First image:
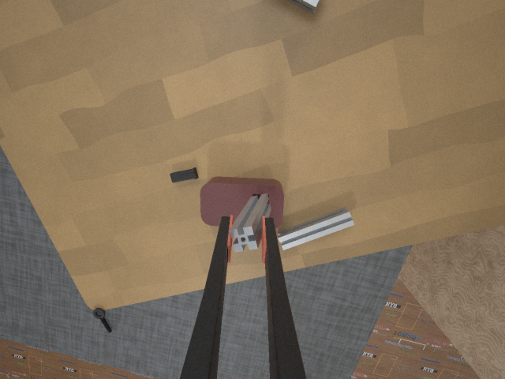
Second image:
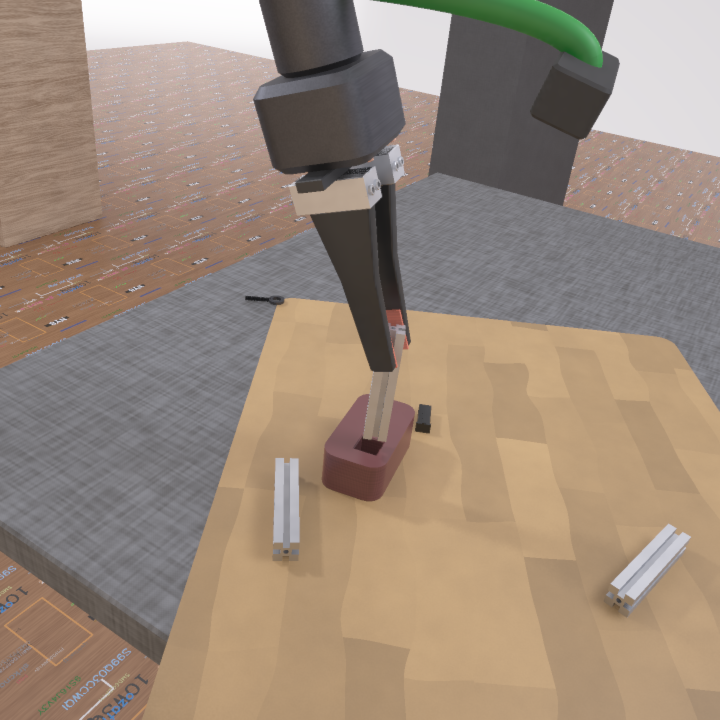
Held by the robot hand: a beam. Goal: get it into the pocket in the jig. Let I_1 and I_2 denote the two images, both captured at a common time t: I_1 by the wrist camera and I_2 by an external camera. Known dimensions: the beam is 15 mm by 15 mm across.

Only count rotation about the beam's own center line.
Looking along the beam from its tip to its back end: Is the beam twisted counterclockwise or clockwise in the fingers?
Clockwise
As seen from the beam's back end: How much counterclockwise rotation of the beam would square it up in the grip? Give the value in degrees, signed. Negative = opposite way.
-17
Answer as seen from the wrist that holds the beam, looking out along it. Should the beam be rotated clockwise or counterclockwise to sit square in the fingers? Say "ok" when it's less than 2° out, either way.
Clockwise
